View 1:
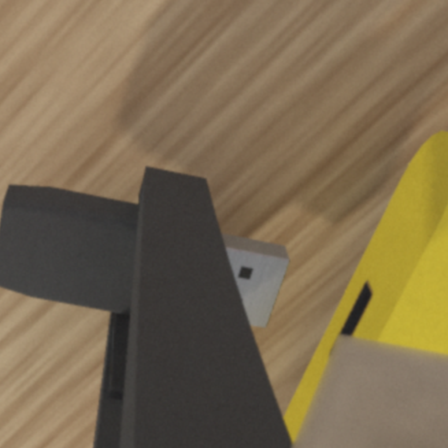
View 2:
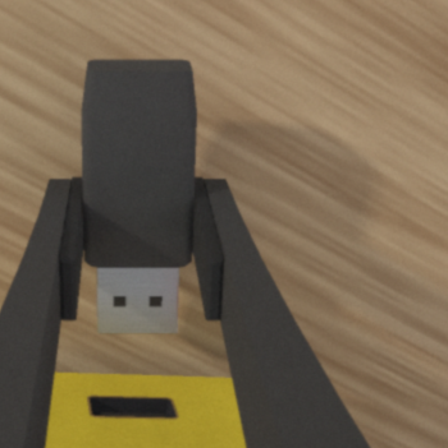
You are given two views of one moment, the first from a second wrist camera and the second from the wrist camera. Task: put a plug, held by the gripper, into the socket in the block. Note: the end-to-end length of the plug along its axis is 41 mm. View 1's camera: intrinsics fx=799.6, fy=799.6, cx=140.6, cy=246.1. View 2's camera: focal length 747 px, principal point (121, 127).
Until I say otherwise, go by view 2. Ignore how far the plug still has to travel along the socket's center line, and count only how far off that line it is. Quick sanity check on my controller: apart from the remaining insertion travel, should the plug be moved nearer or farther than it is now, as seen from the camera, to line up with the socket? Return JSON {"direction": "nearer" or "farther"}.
{"direction": "nearer"}
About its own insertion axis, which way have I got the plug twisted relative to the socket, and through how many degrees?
Clockwise, through 7 degrees.
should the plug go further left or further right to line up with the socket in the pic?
further right
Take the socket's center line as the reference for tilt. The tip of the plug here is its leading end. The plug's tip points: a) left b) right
b
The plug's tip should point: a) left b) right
a
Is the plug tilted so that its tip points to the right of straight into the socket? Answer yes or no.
yes
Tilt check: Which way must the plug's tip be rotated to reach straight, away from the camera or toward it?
The tip must be rotated 9° toward the camera.
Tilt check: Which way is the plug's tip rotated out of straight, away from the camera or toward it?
The tip is rotated 9° away from the camera.
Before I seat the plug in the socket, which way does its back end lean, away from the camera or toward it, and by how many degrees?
Toward the camera, by 9 degrees.
